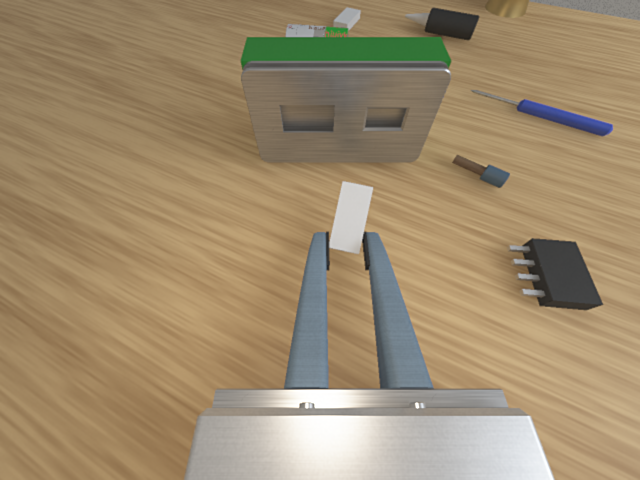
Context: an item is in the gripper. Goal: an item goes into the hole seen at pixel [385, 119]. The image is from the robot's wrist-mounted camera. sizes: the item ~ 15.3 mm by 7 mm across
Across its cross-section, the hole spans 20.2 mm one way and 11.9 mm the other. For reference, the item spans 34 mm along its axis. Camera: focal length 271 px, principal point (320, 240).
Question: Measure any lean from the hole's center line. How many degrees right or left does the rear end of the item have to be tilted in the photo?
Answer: 19° right.
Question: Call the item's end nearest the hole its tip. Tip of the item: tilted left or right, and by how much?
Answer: Right by 19°
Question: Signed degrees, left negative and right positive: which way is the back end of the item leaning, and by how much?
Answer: -19°
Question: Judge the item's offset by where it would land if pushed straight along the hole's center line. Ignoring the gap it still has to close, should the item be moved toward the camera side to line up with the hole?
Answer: Yes
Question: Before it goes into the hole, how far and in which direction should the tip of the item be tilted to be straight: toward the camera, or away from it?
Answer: 26° away from the camera
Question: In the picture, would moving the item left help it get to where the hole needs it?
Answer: No
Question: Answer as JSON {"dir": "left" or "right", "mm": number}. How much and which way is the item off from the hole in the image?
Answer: {"dir": "left", "mm": 18.5}
